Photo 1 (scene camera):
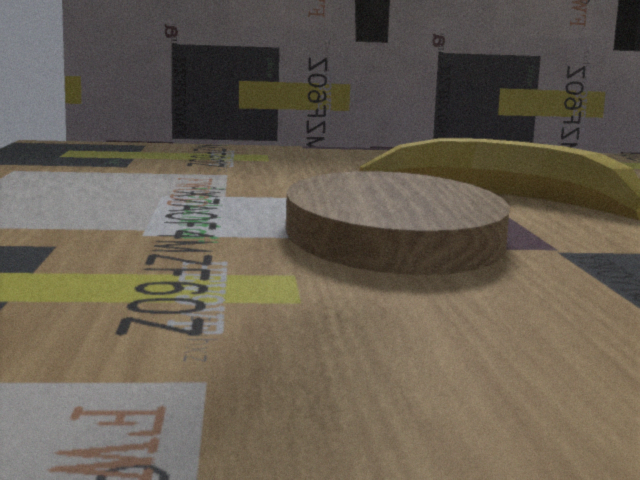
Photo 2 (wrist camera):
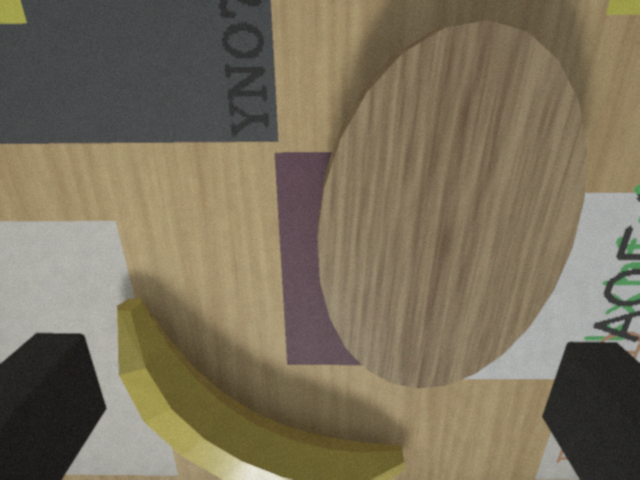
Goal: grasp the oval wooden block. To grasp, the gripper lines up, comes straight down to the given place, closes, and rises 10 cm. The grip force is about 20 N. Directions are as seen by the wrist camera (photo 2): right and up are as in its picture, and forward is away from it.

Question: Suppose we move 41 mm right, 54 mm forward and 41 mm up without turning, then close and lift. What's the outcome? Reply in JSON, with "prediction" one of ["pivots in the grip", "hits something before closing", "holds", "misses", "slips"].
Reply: {"prediction": "holds"}
